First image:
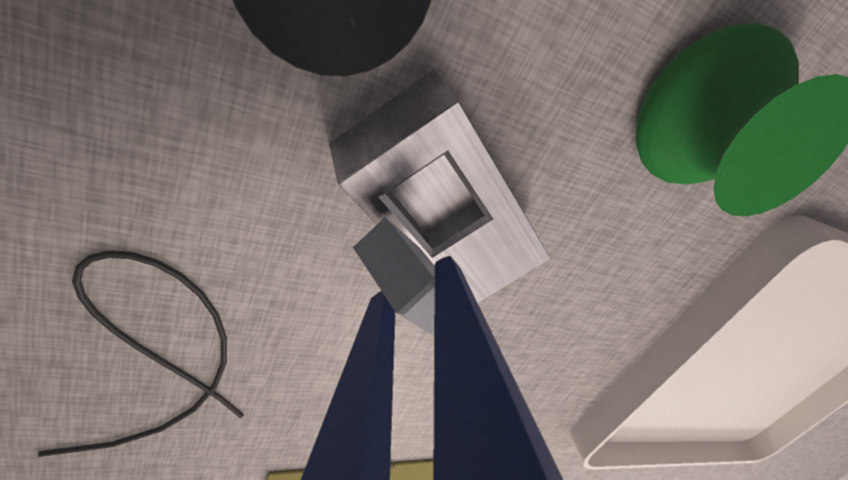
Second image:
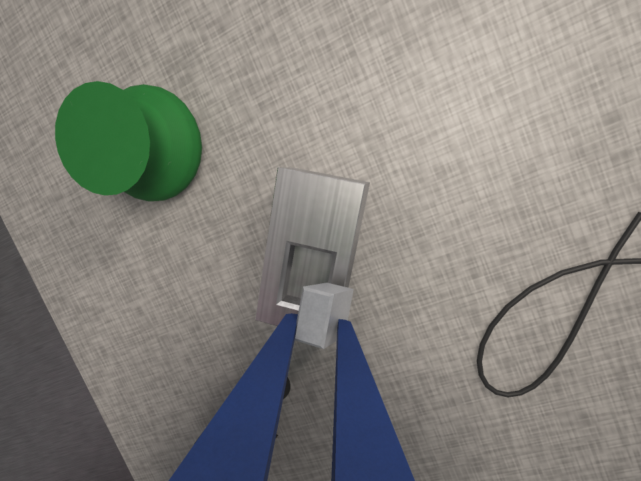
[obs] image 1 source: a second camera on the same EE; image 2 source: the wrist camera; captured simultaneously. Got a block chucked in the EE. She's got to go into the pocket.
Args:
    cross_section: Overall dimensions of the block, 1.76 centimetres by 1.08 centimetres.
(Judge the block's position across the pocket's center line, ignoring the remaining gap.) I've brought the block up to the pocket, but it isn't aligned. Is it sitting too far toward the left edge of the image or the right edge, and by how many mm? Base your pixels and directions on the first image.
The left edge, 16 mm

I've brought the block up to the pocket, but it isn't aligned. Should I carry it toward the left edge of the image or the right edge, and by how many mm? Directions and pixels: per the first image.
The right edge, 16 mm

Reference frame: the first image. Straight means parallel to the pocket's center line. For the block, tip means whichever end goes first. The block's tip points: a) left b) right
a

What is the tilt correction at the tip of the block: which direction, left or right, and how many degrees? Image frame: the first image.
Right, 14°

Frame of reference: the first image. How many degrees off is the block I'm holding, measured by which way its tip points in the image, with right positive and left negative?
-14°

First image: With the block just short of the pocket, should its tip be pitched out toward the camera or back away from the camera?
Back away from the camera

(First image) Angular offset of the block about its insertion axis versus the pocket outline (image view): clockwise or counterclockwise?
counterclockwise

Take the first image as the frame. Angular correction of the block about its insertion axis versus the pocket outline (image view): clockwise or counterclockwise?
clockwise

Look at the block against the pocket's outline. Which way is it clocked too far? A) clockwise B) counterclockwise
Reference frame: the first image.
B
